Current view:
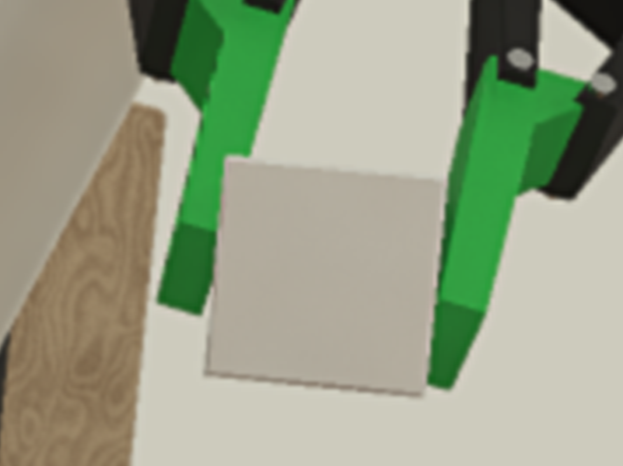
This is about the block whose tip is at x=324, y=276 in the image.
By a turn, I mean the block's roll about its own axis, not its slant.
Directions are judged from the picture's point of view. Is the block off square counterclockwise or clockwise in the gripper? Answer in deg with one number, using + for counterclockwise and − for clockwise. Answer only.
+11
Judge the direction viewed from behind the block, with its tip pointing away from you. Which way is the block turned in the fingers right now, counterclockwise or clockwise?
Clockwise
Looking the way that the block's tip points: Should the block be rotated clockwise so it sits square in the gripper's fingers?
No
